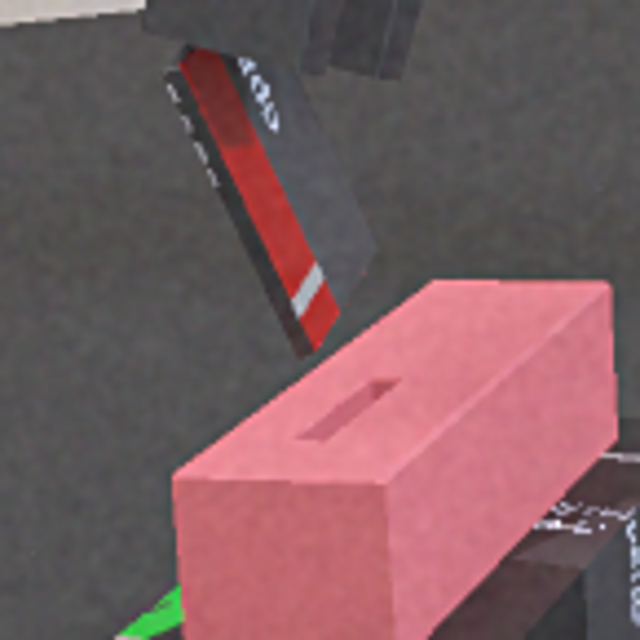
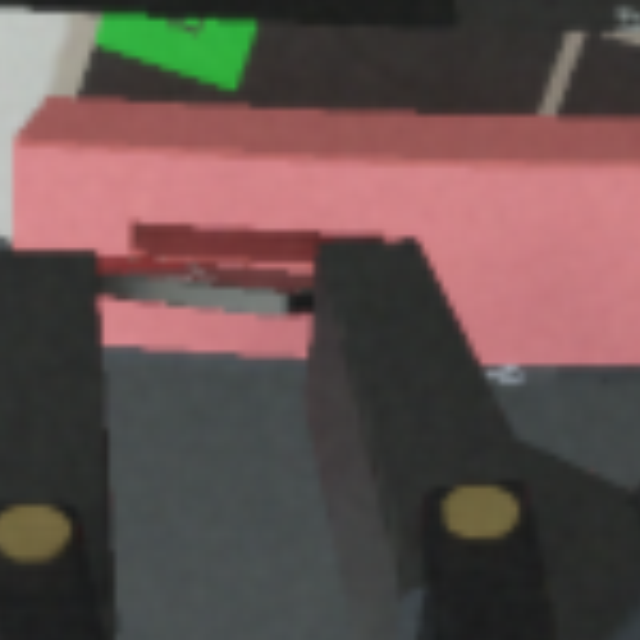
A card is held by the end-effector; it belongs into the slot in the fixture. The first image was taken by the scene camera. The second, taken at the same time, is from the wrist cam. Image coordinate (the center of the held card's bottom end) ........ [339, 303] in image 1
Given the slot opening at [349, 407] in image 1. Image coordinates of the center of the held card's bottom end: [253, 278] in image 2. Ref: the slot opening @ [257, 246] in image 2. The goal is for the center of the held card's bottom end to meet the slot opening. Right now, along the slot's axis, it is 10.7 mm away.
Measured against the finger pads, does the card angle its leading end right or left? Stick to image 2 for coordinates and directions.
Right
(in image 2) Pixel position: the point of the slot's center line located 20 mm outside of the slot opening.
[240, 316]
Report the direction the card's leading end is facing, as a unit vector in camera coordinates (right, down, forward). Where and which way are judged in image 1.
[0.41, 0.86, 0.31]
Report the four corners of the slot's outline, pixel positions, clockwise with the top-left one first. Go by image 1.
[291, 439], [372, 376], [403, 376], [324, 440]
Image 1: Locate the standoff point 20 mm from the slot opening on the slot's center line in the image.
[335, 214]
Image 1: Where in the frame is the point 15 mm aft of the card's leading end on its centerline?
[278, 173]
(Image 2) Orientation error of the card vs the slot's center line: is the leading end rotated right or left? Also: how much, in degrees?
15° right
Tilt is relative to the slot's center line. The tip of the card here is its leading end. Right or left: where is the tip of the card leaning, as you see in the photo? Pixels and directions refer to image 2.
right
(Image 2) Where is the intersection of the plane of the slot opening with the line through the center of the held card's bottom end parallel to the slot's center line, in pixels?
[261, 242]
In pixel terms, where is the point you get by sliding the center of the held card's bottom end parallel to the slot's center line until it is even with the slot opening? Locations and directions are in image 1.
[346, 406]
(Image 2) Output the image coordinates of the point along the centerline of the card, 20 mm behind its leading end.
[186, 284]
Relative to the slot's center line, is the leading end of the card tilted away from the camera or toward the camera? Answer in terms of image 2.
Away
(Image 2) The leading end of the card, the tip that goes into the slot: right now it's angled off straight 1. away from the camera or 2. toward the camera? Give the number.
1
